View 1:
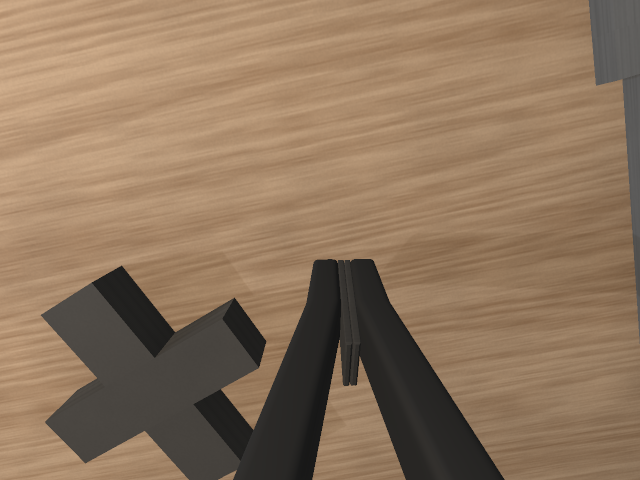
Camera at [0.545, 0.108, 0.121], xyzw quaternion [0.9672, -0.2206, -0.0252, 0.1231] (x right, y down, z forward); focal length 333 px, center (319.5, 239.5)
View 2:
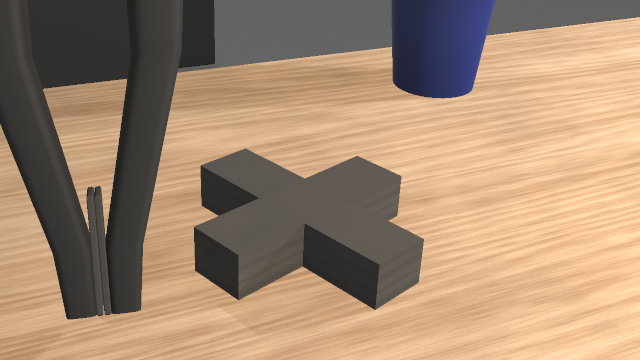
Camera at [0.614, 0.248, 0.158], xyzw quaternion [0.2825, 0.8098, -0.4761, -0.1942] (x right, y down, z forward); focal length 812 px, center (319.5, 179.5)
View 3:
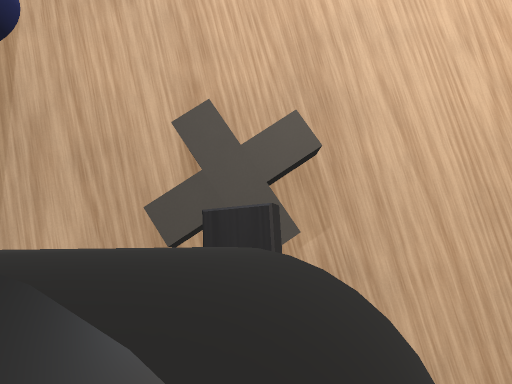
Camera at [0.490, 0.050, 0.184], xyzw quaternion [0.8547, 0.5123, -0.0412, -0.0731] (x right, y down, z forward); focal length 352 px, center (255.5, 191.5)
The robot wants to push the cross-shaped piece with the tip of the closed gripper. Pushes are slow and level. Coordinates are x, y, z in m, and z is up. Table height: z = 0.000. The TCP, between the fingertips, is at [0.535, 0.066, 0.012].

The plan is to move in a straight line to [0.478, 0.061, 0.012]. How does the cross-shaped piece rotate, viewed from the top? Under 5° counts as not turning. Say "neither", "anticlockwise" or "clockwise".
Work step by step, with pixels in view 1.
The push goes from [343, 280] to [208, 356].
In view 1, it goes mostly left.
The center of mass is at [160, 379]. Projected to the push's height, it's at [156, 386].
The push's line passes through the center of mass.
Pushing left, through the center of mass, slides it with almost no turn.
Answer: neither

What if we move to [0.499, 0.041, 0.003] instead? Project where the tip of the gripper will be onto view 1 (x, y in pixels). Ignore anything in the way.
[286, 359]

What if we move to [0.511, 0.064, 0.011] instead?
[284, 310]
